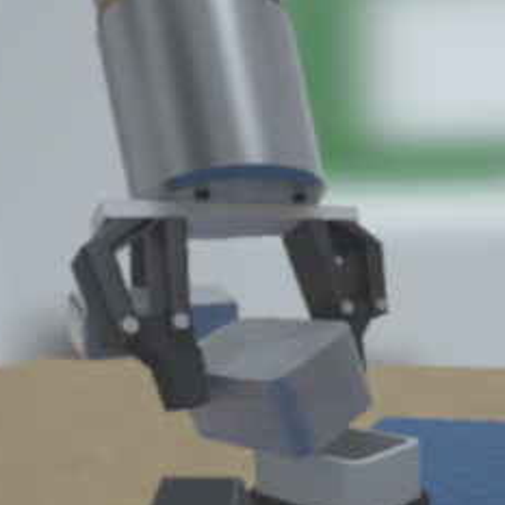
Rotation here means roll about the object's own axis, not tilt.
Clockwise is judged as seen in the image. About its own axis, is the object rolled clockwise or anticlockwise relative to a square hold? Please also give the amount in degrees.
16° anticlockwise
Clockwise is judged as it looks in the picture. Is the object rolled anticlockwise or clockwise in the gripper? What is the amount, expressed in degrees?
16° anticlockwise
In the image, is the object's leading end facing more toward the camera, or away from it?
away
